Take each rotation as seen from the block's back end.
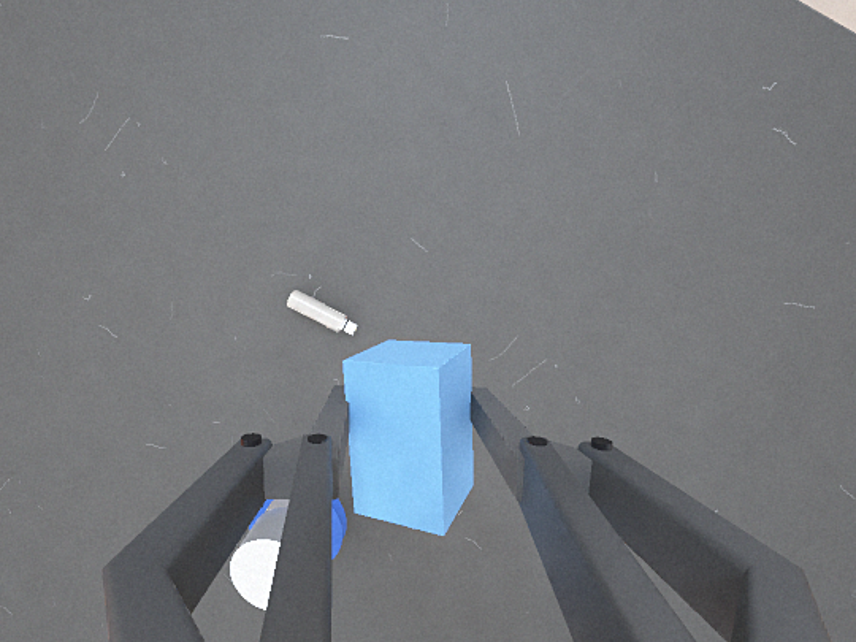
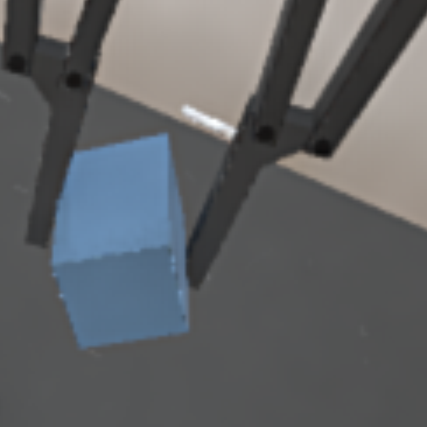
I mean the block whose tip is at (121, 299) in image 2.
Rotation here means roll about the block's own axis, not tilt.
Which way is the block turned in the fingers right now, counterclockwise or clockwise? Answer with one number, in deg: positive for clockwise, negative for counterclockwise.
28
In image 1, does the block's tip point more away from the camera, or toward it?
away
